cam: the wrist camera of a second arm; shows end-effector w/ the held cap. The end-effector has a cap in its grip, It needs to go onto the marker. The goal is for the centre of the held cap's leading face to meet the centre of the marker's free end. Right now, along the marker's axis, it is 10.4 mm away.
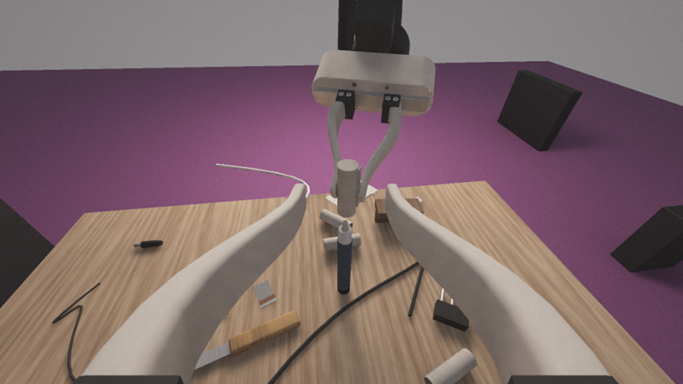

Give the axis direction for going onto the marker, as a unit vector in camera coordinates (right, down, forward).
[-0.02, 0.76, 0.65]
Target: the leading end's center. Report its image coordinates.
(346, 211)
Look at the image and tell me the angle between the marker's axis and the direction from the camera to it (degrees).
44.3
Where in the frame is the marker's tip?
(345, 221)
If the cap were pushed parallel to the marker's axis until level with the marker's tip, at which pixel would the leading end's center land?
(346, 218)
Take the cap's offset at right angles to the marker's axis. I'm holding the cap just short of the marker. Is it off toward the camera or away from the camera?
It's off away from the camera.
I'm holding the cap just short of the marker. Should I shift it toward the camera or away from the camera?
I should shift it toward the camera.
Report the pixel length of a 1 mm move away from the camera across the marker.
0.7
